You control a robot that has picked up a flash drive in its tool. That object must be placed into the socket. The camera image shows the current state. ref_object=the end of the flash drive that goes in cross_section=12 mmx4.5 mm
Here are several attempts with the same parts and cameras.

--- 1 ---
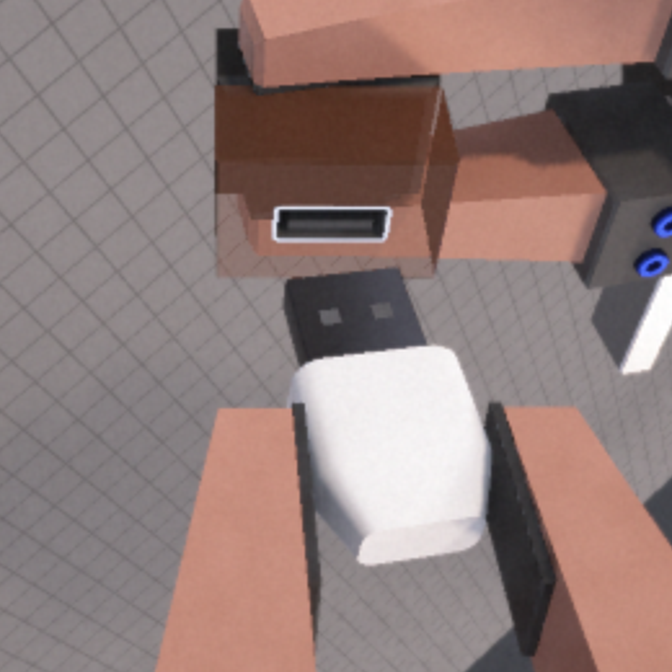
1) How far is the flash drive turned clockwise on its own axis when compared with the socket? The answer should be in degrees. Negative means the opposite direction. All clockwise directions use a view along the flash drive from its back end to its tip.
1

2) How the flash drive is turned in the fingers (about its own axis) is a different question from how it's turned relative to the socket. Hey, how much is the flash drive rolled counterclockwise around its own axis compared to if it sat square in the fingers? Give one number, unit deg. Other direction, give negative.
-2

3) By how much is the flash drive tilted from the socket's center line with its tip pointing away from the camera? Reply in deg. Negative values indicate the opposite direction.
-2

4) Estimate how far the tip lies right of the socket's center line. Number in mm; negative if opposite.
0.3

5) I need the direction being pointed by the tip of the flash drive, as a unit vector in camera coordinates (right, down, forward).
[-0.19, -0.73, 0.66]

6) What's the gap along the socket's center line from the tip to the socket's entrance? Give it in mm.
11.5 mm

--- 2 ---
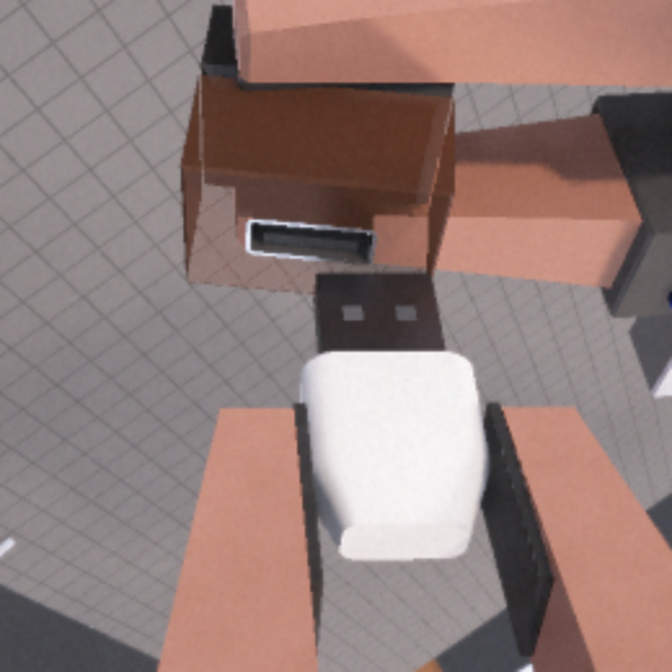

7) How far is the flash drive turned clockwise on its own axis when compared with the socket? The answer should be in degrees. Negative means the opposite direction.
0

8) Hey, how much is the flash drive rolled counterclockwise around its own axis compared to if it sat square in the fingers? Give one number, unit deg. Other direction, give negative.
0

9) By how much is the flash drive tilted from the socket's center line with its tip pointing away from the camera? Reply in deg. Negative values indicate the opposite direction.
6

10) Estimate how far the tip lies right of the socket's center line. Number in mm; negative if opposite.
6.6

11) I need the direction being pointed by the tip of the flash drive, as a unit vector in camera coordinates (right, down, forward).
[-0.02, -0.73, 0.69]

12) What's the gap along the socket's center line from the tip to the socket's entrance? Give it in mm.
1.1 mm

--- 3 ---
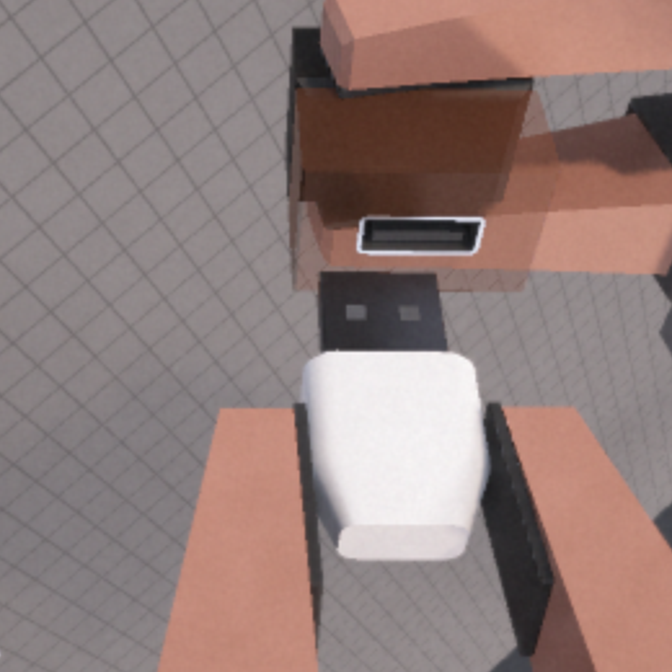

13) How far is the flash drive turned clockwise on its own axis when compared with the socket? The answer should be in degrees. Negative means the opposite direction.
0

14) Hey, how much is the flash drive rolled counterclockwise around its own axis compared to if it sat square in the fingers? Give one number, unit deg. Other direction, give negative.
0

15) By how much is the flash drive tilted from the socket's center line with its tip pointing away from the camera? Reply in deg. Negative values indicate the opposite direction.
0

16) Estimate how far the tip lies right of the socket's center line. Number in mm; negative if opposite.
-5.3

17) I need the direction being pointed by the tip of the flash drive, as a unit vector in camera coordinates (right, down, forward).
[0.00, -0.73, 0.68]

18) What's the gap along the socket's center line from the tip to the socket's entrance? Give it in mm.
5.2 mm

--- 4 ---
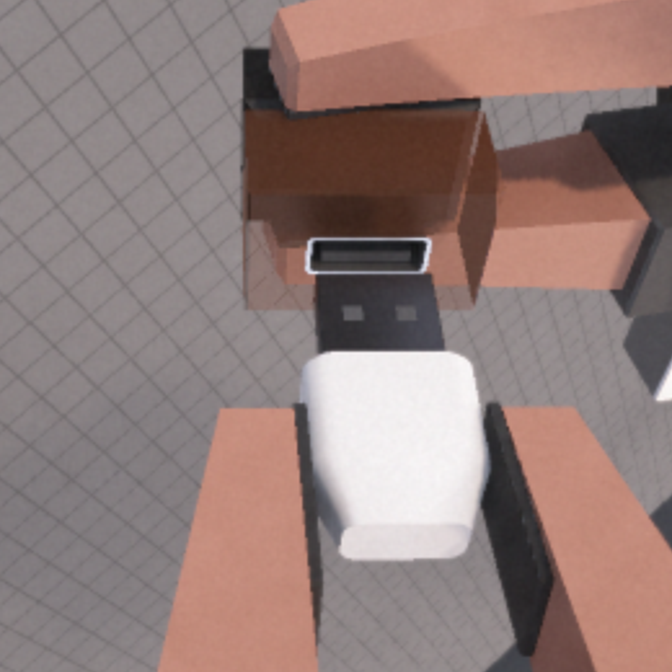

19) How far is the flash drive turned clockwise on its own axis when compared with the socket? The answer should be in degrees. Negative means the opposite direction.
0

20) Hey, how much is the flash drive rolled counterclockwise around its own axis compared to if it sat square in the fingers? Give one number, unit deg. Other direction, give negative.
0

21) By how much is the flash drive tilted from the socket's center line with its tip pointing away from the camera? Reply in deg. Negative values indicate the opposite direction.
0

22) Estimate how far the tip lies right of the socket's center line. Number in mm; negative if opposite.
0.0

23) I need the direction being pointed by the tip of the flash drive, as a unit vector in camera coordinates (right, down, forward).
[-0.02, -0.73, 0.69]

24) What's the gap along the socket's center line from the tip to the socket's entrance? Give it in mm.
4.3 mm

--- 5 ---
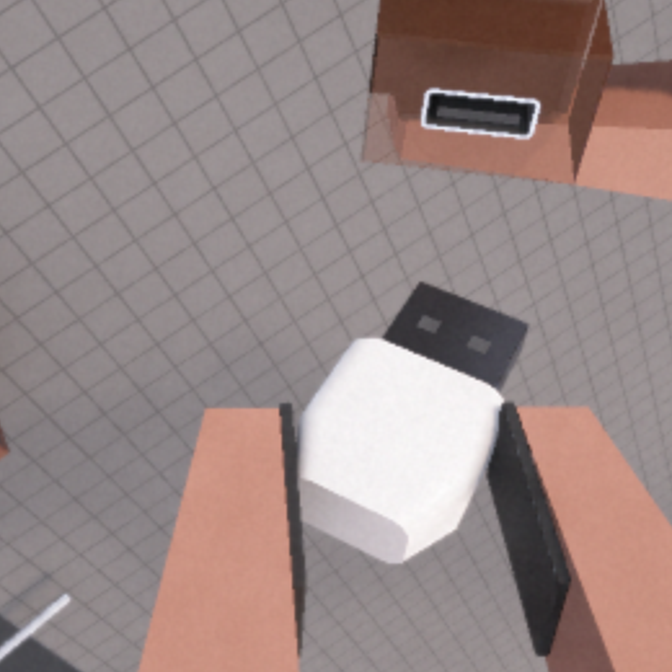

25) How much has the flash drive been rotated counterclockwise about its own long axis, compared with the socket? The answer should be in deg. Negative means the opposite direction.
0

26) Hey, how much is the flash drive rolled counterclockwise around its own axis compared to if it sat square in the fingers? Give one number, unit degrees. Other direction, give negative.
-2

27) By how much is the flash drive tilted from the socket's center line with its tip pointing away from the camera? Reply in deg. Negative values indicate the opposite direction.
7

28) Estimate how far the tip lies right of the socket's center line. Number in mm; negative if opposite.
-1.0

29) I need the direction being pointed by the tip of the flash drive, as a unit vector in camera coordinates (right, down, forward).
[0.49, -0.56, 0.66]

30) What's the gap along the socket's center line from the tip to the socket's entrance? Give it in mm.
26.3 mm

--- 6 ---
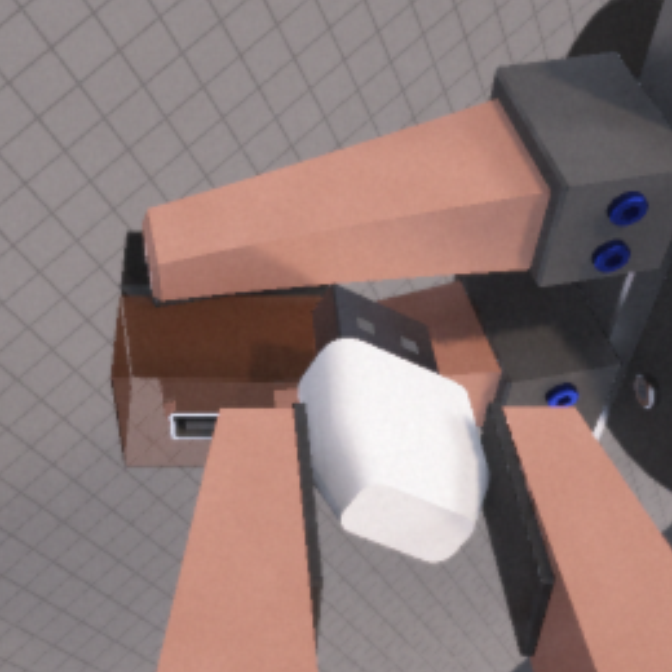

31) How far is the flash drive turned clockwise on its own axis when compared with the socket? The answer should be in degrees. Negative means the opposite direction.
29

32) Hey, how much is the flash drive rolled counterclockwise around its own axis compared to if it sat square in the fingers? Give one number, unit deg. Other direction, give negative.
-28

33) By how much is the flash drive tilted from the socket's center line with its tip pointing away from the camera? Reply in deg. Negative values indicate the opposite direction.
14

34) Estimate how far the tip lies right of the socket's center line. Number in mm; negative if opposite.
16.9

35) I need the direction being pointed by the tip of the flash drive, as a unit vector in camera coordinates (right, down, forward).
[-0.02, -0.54, 0.84]

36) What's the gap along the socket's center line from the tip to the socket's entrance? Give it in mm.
1.2 mm

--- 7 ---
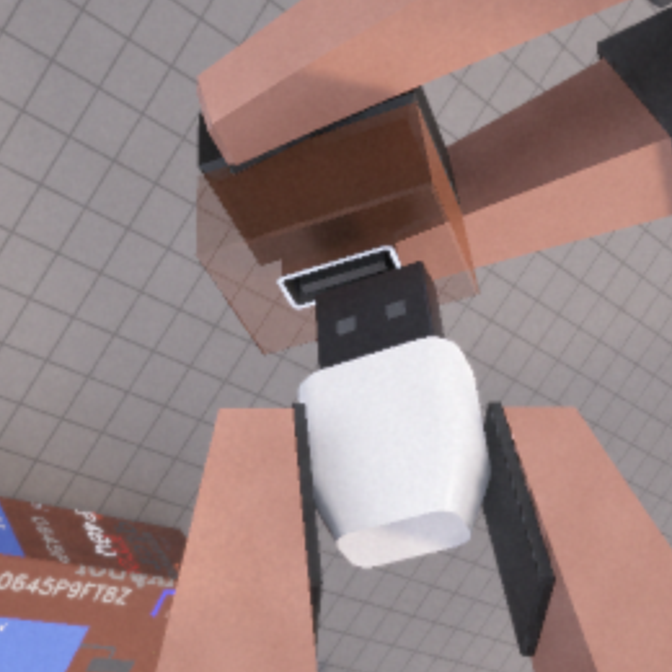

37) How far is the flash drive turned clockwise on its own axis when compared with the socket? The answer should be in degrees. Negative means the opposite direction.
-3

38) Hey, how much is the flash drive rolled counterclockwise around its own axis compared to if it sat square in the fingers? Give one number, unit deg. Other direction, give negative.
28

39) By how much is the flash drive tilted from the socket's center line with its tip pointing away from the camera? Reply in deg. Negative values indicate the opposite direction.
2

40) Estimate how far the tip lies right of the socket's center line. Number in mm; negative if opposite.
3.4

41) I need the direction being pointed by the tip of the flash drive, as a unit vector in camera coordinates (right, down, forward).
[-0.01, -0.70, 0.71]

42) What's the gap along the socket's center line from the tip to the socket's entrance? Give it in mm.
4.1 mm

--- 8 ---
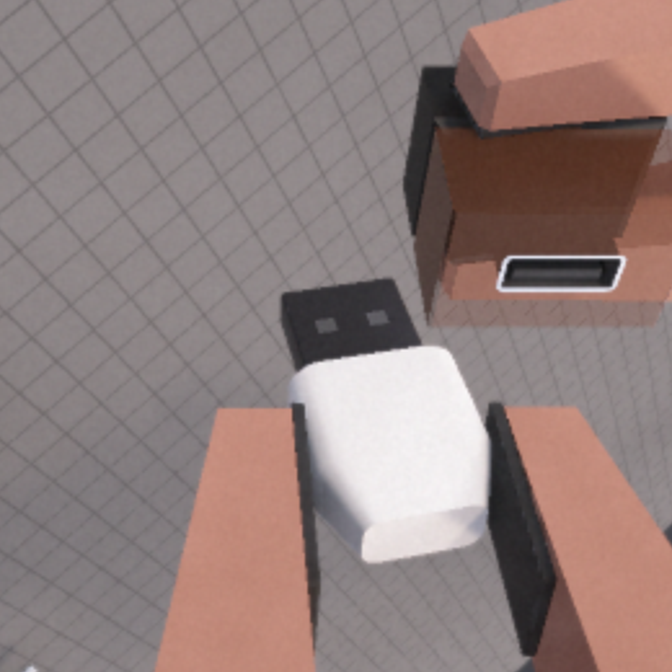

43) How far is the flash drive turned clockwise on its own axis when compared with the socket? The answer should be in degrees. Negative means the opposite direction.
-1

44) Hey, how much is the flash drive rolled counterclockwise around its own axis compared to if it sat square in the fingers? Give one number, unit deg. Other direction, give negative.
1

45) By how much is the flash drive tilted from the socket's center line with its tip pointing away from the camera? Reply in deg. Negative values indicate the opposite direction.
2

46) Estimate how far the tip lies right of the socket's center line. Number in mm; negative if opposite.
-23.5

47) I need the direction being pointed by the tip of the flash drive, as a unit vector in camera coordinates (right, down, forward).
[-0.20, -0.65, 0.73]

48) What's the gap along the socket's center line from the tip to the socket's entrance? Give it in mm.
3.3 mm
